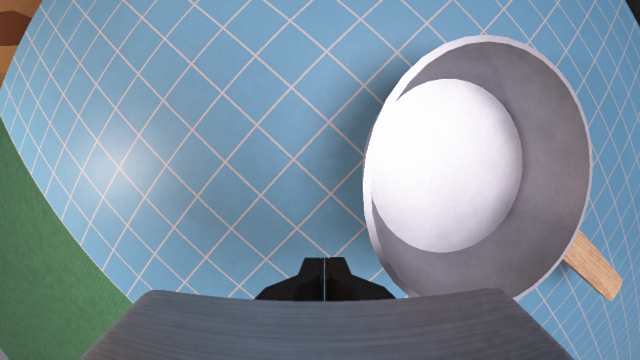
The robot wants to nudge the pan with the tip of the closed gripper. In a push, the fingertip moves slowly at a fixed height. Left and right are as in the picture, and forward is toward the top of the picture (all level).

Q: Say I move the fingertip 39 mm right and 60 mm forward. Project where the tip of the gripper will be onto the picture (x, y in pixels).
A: (410, 152)

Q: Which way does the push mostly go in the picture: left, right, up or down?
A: up

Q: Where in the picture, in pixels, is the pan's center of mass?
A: (477, 178)

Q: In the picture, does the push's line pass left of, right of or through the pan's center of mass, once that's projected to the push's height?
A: Left of it

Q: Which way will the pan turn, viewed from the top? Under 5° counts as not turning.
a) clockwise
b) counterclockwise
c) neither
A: a

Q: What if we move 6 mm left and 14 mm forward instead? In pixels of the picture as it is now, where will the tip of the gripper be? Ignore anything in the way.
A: (312, 248)
